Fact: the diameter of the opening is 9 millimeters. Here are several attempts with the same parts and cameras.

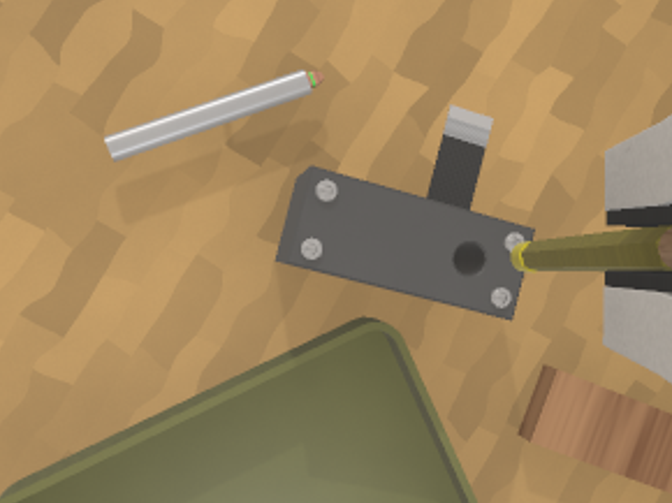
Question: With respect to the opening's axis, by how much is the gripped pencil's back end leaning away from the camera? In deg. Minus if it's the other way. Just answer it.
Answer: -5
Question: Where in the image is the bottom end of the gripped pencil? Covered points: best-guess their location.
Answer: (523, 257)
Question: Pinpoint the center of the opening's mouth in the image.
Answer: (470, 259)

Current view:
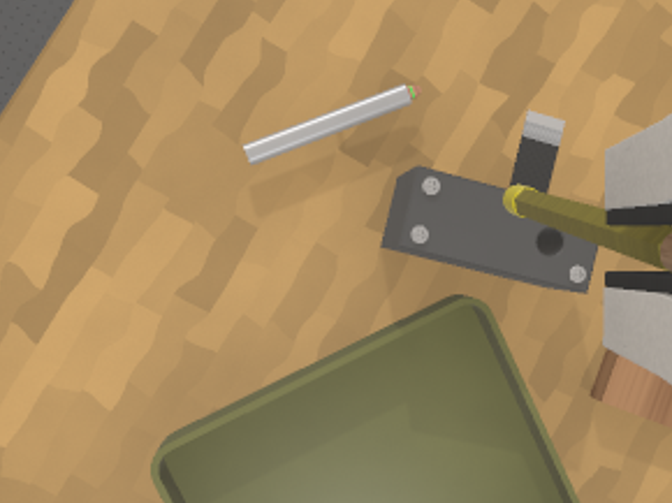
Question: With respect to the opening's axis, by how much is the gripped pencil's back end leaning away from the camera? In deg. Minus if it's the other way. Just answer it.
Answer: -1
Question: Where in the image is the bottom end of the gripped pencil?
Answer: (516, 199)
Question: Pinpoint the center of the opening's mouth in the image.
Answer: (550, 242)

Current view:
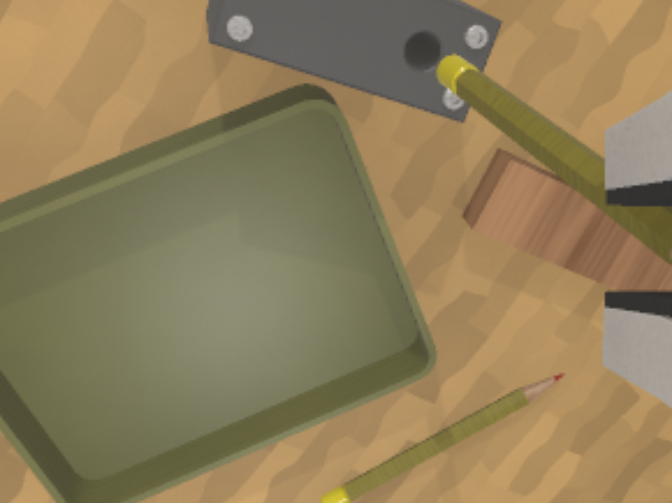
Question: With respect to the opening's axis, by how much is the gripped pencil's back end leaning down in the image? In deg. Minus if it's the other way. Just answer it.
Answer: 6
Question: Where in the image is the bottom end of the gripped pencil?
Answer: (449, 69)
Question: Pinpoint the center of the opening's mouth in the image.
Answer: (423, 52)
